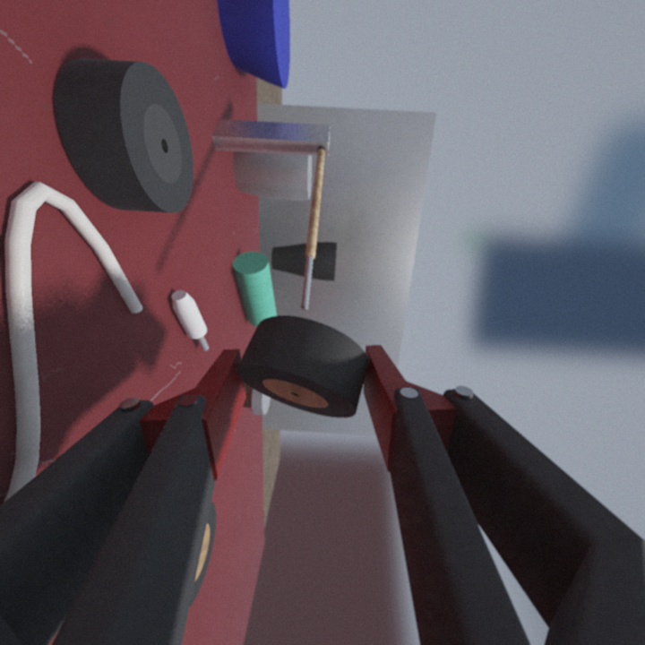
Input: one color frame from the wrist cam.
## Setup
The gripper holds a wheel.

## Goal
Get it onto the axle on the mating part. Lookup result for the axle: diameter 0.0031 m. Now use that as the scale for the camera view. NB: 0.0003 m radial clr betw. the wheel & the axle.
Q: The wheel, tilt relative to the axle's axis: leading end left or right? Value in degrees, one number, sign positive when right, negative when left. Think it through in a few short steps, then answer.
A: Leading end at (312, 347)
10 mm back along its center line: (303, 370)
If it were straight, that would be at (310, 371)
The difference has a component of 6.4 px left
At about 2.61 px/mm, that's 6.4 / 2.61 = 2.5 mm
Its back end leans asin(2.5 / 10) = 14° that way, so its leading end points right
Final answer: +14
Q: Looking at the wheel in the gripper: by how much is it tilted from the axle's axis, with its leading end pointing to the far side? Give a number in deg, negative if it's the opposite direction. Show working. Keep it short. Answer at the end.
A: Leading end at (312, 347)
10 mm back along its center line: (303, 370)
If it were straight, that would be at (310, 371)
The difference has a component of 0.4 px to the far side
At about 0.96 px/mm, that's 0.4 / 0.96 = 0.4 mm
Its back end leans asin(0.4 / 10) = 2° that way, so its leading end points to the near side
Final answer: -2
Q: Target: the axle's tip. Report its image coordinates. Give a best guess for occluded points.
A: (304, 309)
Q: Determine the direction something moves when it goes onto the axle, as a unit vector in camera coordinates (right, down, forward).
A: [0.06, -0.86, 0.51]
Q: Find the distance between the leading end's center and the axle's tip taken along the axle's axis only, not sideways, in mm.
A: 17.9 mm
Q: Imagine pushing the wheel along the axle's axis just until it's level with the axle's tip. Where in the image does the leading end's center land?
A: (315, 310)
